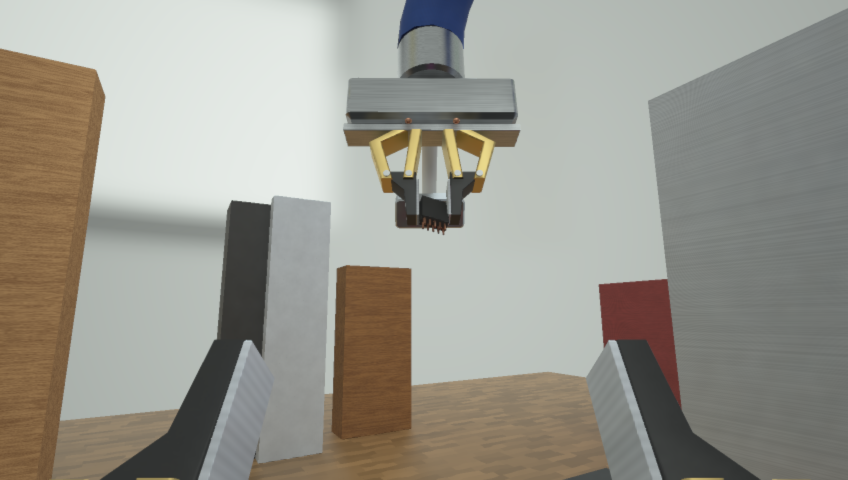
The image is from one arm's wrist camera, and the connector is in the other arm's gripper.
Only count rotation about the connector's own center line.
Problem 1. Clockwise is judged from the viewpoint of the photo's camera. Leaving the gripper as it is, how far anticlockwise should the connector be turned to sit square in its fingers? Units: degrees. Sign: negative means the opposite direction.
18.9
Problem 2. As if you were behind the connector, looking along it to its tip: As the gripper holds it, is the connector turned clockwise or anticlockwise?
anticlockwise
